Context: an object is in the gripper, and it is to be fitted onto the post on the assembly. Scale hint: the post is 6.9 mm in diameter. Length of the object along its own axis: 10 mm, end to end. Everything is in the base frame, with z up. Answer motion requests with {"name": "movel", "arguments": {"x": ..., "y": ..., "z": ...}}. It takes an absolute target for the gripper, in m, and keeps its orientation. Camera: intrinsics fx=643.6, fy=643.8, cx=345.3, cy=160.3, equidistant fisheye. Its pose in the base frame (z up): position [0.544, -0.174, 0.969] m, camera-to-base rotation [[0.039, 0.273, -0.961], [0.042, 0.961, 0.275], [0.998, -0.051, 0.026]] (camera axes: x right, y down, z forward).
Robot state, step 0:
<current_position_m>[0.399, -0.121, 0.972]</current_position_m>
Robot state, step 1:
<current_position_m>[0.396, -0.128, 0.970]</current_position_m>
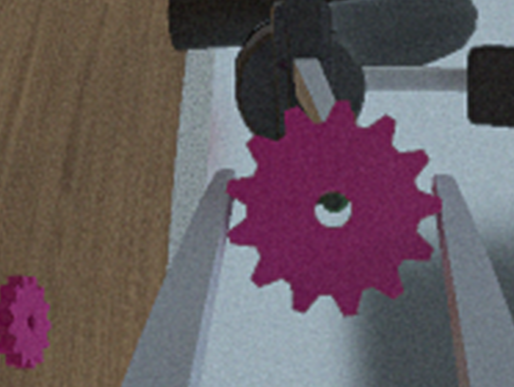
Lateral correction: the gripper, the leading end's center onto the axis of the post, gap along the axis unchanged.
{"name": "movel", "arguments": {"x": 0.396, "y": -0.127, "z": 0.970}}
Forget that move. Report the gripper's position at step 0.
[0.399, -0.121, 0.972]
